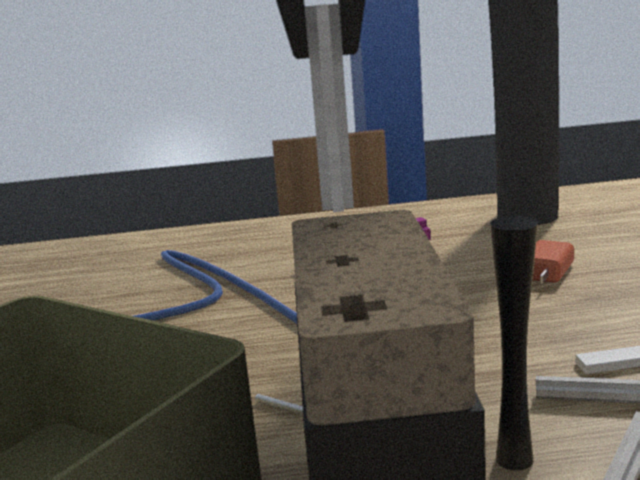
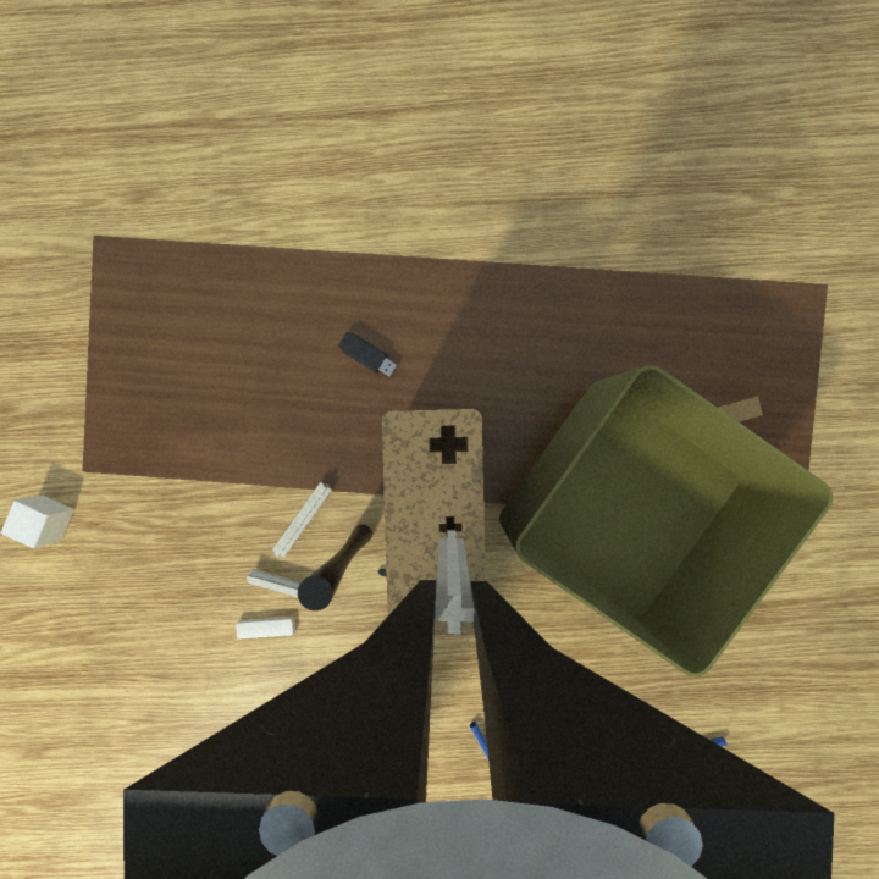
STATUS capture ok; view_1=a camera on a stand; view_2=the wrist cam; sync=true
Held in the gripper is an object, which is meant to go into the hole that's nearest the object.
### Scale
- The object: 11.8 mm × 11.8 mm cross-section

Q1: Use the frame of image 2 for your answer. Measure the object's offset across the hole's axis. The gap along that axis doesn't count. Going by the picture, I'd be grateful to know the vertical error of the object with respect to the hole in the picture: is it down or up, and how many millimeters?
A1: Down, 1.7 mm
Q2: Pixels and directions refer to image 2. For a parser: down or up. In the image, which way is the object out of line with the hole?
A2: down
